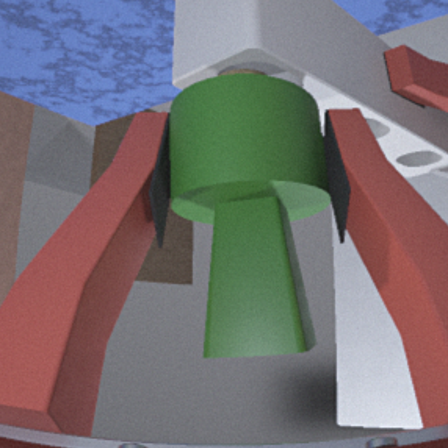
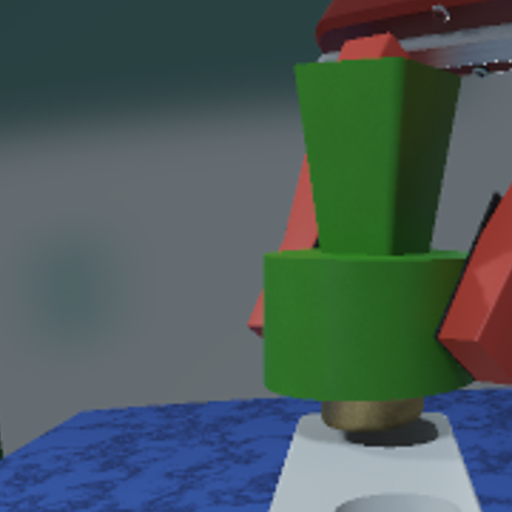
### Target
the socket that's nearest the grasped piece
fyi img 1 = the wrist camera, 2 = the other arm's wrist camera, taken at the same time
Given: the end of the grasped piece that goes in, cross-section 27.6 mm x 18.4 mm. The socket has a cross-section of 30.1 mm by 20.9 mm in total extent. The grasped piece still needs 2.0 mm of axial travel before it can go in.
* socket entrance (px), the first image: (261, 82)
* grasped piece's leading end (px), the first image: (244, 88)
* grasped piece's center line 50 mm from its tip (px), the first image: (256, 252)
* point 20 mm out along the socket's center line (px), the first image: (264, 143)
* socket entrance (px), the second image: (390, 430)
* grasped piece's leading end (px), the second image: (373, 418)
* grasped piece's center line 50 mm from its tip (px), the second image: (377, 195)
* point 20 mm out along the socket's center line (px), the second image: (389, 341)
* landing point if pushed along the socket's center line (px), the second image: (373, 427)
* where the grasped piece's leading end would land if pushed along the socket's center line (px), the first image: (244, 83)
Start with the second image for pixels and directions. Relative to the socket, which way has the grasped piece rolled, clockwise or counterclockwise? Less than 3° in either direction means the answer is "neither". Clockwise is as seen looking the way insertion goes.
clockwise
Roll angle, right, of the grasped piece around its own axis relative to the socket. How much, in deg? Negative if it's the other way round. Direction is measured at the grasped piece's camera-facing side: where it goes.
-28.9
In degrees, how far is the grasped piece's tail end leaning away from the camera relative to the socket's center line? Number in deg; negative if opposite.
-0.5
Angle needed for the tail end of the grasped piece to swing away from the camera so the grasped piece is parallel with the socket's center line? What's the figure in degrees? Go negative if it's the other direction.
0.5
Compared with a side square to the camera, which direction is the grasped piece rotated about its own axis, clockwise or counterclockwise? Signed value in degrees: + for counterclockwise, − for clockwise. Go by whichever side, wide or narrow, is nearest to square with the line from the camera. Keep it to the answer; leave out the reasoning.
-28.5
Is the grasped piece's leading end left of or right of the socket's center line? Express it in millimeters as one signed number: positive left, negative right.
3.8
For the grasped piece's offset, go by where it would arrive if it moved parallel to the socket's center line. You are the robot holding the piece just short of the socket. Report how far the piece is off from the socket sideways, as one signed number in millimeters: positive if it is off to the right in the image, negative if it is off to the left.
-3.8 mm
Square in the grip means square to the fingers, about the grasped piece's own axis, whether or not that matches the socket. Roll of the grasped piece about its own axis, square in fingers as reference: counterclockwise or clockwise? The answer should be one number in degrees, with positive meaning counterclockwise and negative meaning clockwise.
11.8
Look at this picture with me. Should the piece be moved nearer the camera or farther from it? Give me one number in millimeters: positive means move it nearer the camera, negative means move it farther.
+3.6 mm
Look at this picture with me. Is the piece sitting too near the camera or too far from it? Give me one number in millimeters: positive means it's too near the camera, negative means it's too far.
-3.6 mm
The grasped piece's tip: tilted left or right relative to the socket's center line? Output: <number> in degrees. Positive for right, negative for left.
-1.7
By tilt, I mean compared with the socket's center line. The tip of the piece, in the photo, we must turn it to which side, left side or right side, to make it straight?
right
